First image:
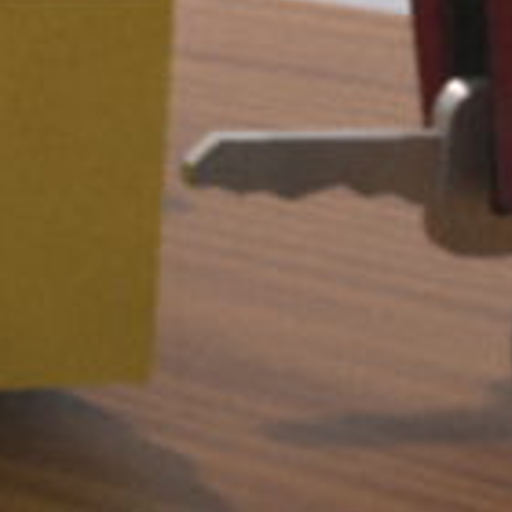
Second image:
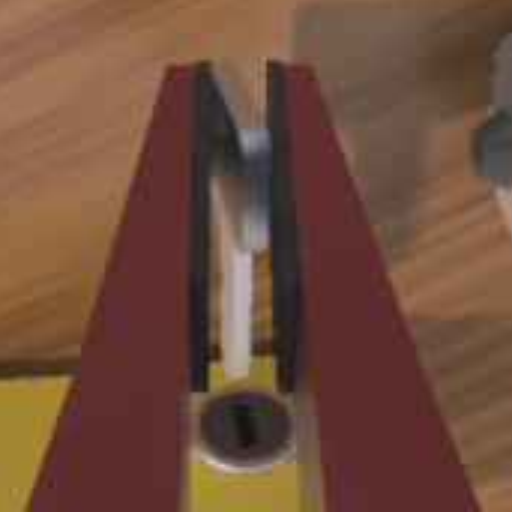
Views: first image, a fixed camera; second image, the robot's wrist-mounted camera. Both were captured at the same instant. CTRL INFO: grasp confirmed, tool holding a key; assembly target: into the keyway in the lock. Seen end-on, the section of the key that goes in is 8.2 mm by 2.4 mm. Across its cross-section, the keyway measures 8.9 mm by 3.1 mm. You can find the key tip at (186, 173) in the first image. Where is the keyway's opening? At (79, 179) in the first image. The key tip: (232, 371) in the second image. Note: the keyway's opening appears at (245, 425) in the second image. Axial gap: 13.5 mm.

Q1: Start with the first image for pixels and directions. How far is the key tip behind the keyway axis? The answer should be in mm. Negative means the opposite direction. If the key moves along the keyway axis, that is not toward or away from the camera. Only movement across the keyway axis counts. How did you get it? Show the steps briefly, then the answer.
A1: The first image: tip at (186, 173), keyway at (79, 179)
The second image: tip at (232, 371), keyway at (245, 425)
Let g be the gap along the axis, d the offset away from the first image's camera, and s the offset downward in the first image
s ≈ -0.4 mm
In the first image it looks 11.4 mm out along the axis: 0.91 g - 0.42 d = 11.4
In the second image it looks -2.1 mm across the axis (right is positive): -1.0 d + 0.01 s = -2.1
Solving: g = 13.5 mm, d = 2.1 mm
Answer: +2.1
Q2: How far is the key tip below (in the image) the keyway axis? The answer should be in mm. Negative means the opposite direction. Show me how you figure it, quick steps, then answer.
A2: Tip at (186, 173), keyway at (79, 179)
Gap along the axis ≈ 13.5 mm
Pushed straight in, it lands at (71, 175)
Its miss has a component of 4.3 px toward the top of the picture
Scale that way ≈ 9.6 px/mm
Offset = 4.3 / 9.6 = 0.4 mm
Answer: -0.4
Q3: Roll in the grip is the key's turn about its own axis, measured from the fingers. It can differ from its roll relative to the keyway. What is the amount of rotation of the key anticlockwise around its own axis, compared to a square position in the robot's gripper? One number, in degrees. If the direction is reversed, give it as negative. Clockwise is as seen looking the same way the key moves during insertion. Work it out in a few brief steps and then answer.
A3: Across its tip, its midline runs from (184, 184) to (187, 162)
Square in the fingers, that would run from (186, 184) to (185, 161)
So it's rolled about 15° anticlockwise
Answer: +15
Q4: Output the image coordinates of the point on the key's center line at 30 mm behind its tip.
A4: (429, 168)
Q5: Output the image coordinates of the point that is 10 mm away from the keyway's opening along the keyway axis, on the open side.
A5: (165, 177)
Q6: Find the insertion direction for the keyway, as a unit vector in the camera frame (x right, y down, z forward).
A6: [-0.93, -0.03, -0.37]
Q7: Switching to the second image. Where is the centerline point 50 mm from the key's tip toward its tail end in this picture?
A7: (236, 96)
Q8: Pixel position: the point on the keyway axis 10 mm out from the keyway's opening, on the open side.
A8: (246, 384)
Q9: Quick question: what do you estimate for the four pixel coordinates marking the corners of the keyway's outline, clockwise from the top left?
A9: (230, 405), (250, 402), (260, 445), (240, 448)
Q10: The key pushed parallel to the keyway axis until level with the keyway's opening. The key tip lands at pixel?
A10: (232, 426)
